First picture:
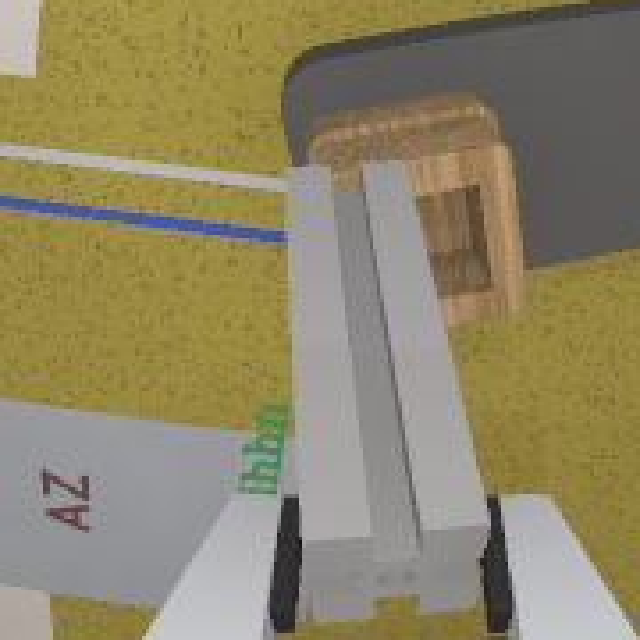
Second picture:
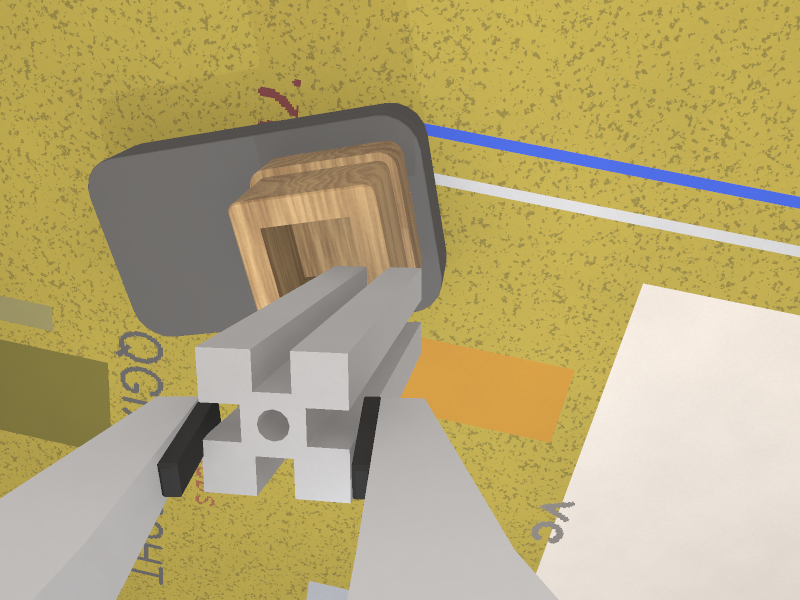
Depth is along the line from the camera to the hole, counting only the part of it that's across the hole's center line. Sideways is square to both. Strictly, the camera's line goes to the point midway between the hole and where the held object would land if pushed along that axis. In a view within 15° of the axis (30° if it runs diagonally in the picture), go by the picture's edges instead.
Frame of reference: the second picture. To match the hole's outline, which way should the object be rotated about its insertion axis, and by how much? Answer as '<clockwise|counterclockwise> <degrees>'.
counterclockwise 8
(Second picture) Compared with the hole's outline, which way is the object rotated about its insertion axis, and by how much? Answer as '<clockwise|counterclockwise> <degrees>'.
clockwise 8
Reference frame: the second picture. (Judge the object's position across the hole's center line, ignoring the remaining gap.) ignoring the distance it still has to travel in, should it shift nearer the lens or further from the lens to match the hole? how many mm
nearer the lens, 1.5 mm
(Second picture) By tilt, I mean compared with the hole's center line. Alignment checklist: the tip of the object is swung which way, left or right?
right
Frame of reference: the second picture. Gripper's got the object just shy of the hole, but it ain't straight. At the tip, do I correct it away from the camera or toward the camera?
Toward
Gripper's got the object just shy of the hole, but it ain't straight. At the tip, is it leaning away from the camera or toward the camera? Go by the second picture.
Away
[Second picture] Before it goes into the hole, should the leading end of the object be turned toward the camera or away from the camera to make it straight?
toward
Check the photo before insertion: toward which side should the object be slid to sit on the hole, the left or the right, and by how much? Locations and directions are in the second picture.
The left, 17.5 mm
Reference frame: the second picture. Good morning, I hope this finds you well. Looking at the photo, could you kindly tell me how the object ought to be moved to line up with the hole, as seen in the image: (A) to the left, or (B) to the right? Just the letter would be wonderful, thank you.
A
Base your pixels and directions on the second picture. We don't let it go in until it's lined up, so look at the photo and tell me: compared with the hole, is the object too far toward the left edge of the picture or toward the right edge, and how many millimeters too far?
Toward the right edge, 17.5 mm
